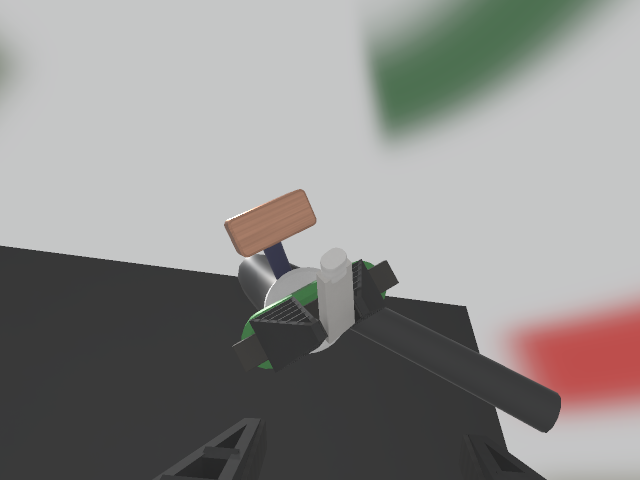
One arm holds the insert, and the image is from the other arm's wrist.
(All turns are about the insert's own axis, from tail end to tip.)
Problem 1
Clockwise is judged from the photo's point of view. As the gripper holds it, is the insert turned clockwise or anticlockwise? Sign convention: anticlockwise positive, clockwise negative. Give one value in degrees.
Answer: +9

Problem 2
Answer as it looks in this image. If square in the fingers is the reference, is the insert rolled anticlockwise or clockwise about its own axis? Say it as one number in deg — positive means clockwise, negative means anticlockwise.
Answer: -9

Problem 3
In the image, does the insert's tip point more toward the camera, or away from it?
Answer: toward

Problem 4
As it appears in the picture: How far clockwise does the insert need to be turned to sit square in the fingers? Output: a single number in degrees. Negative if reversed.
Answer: +9

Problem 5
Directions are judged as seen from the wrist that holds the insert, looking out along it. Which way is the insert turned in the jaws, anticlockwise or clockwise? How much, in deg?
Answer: 9 degrees clockwise
